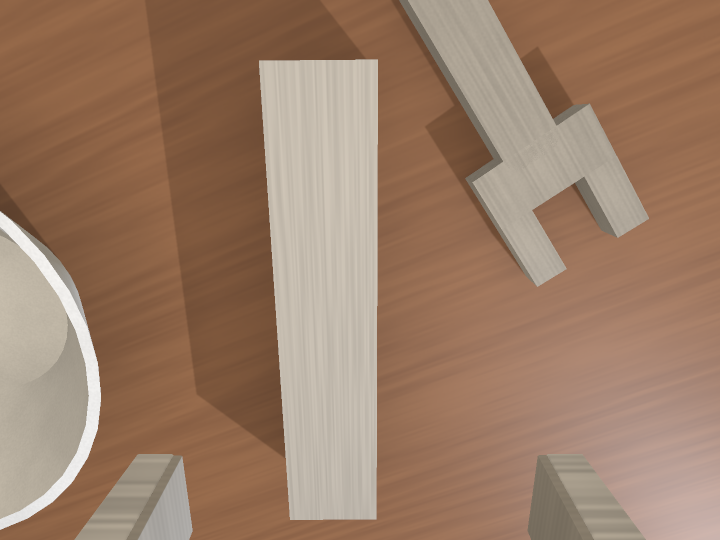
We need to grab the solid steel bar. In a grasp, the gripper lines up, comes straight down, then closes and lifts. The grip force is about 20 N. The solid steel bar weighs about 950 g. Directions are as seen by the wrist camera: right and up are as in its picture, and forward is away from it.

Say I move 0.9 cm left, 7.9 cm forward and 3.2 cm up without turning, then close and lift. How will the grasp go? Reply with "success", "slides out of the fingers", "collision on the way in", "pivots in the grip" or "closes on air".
success

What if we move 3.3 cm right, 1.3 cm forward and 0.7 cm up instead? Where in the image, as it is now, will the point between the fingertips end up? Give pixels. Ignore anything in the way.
(532, 427)

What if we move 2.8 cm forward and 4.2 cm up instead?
(360, 247)
